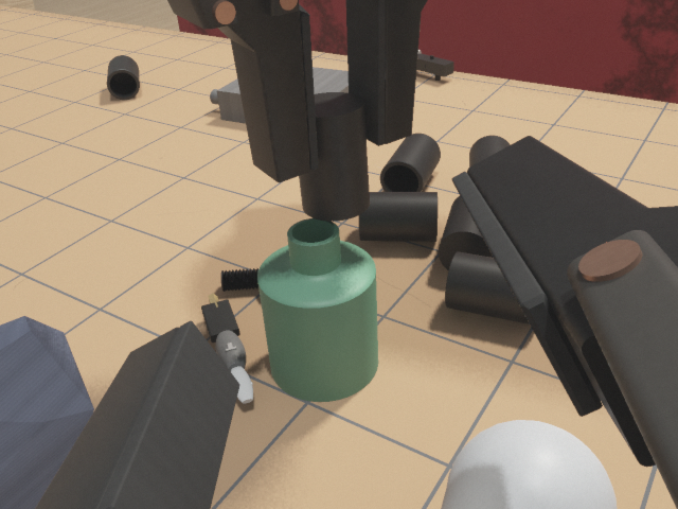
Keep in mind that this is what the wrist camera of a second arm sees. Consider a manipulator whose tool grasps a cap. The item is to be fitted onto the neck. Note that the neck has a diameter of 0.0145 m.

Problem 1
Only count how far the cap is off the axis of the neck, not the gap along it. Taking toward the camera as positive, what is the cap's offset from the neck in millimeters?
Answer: -10.5 mm
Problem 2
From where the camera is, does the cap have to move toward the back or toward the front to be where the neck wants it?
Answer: front
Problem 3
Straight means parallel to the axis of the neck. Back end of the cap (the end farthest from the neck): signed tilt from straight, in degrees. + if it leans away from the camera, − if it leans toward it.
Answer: 2°
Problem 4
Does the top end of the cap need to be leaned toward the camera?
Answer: Yes
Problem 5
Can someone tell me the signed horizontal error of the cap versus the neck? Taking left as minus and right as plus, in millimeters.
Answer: +7.0 mm
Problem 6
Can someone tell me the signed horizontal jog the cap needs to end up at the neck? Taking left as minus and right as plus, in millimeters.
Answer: -7.0 mm
